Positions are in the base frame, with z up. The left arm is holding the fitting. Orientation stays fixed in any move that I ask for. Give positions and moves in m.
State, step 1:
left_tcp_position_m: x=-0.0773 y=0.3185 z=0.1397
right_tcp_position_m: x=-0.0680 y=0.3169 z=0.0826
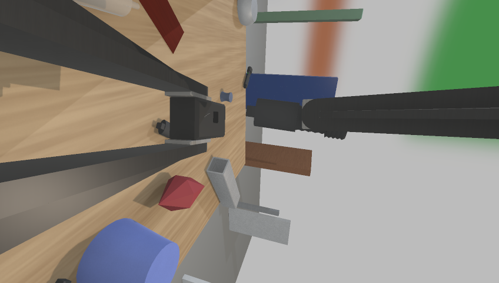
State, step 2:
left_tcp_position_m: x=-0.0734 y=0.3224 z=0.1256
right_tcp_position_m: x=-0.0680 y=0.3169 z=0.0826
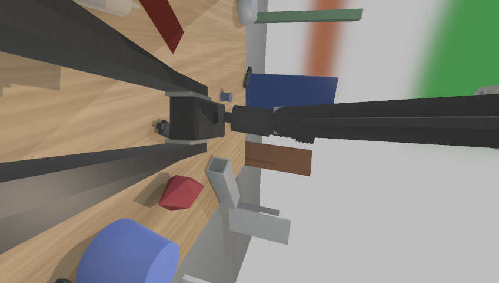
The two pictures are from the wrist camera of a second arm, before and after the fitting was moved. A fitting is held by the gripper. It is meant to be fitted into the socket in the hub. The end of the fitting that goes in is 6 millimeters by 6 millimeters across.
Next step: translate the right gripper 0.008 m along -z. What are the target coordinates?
x=-0.0680 y=0.3169 z=0.0746
